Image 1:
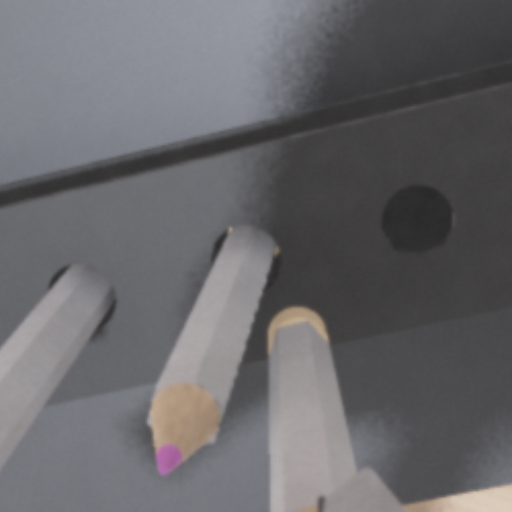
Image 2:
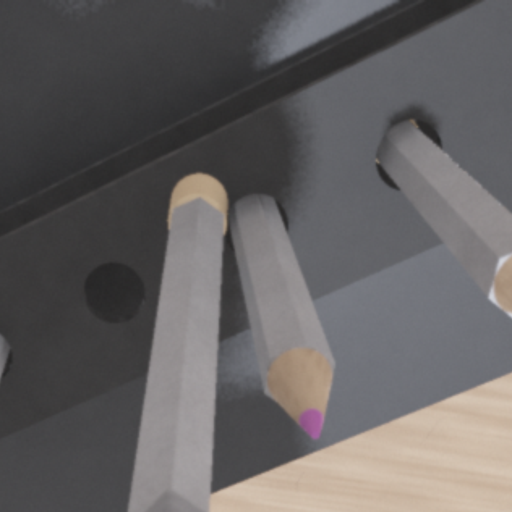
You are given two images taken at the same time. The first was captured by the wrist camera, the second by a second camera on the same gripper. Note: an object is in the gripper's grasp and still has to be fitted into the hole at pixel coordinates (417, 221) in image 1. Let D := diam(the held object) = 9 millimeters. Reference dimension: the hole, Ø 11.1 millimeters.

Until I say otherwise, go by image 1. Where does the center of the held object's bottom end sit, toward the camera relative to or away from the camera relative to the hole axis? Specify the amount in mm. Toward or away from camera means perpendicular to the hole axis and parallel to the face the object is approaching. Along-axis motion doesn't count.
away, 17 mm
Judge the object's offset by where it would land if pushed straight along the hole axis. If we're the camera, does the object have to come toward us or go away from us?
toward us
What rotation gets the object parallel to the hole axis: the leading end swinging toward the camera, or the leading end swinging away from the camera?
toward
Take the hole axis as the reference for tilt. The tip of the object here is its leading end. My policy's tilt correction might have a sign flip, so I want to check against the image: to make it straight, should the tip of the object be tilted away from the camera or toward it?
The tip should be tilted toward the camera.
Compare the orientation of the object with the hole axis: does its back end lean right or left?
right
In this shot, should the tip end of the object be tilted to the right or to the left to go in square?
It should be tilted to the right.
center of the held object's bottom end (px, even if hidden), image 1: (297, 334)
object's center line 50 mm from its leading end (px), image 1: (307, 429)
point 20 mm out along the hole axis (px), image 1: (420, 256)
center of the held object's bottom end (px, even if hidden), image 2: (199, 200)
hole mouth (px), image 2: (114, 293)
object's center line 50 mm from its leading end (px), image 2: (183, 362)
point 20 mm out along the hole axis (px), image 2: (109, 335)
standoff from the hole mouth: 10 mm
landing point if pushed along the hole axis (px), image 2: (197, 185)
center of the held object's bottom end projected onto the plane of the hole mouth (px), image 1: (301, 315)
